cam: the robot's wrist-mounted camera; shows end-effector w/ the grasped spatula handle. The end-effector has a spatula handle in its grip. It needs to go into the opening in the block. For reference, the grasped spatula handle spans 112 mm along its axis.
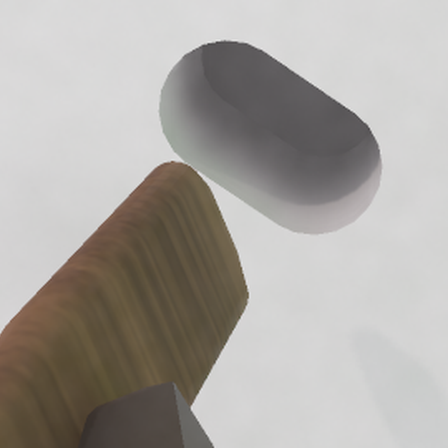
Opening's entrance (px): (270,138)
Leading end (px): (209,226)
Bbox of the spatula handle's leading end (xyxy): [179, 179, 238, 272]
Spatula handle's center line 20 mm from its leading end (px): (143,317)
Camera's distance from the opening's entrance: 13.2 cm
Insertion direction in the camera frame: [0.06, -0.20, 0.98]
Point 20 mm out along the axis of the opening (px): (253,188)
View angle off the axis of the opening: 11°
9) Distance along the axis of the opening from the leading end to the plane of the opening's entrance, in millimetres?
Unclear when looking along the axis: probably 8 to 22 mm. A side view would help.
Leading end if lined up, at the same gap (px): (260,167)
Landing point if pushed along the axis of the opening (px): (223,192)
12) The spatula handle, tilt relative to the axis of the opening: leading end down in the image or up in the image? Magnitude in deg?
Up, 4°
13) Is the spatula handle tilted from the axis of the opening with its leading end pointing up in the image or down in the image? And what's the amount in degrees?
Up, 4°
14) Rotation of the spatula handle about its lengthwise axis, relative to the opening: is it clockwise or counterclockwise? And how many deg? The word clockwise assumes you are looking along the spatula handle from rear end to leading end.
Clockwise, 34°
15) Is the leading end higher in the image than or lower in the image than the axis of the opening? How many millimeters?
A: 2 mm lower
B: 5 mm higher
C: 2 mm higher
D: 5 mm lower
D
